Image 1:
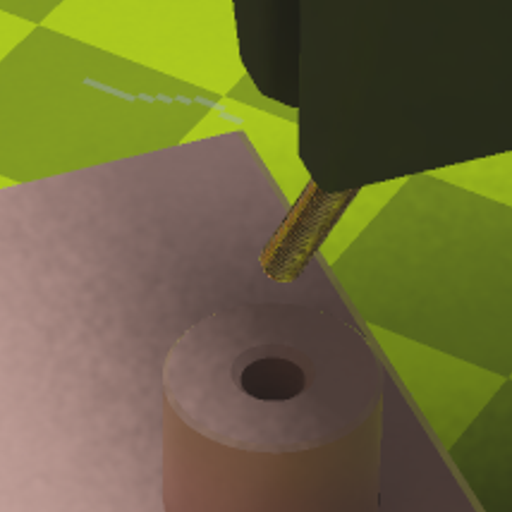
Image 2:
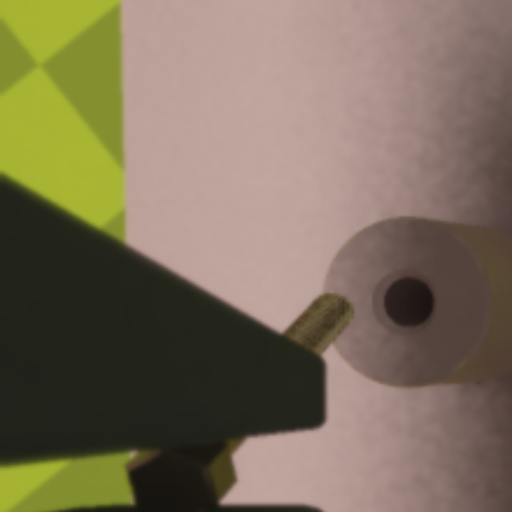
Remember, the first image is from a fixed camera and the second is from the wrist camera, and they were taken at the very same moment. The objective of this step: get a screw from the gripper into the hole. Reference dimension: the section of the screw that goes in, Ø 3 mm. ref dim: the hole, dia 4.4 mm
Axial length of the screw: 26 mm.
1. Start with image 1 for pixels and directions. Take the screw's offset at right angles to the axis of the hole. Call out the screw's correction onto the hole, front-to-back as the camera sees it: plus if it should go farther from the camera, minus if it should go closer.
+0.6 mm

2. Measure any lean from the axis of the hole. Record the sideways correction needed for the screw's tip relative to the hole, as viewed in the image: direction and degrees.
Right, 18°

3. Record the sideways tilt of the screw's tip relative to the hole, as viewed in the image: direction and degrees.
Left, 18°

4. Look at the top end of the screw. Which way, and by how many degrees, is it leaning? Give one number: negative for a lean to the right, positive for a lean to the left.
-18°

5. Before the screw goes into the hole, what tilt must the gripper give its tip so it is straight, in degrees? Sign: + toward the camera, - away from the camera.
+21°

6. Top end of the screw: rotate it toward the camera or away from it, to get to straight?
Away

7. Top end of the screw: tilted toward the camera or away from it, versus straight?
Toward
